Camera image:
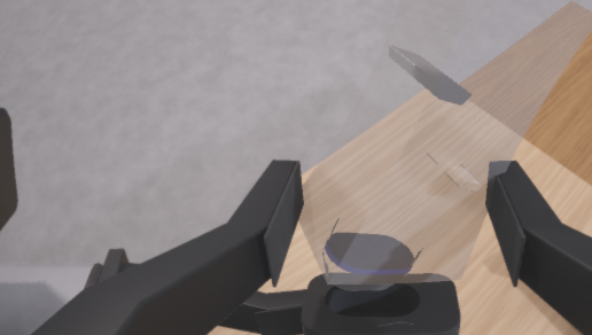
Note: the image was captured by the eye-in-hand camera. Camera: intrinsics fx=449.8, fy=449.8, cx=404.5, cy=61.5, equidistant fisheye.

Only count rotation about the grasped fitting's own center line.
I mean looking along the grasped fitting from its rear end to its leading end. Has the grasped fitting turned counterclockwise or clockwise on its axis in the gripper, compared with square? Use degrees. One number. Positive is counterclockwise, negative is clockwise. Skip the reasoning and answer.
+29
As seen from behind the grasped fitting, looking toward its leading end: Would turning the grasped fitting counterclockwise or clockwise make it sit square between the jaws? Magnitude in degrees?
29° clockwise
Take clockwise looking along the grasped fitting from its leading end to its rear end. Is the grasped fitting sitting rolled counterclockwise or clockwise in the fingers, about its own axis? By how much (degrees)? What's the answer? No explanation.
29° clockwise
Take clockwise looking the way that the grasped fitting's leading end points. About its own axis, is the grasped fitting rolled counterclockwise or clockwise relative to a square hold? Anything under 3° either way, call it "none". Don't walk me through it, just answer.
counterclockwise
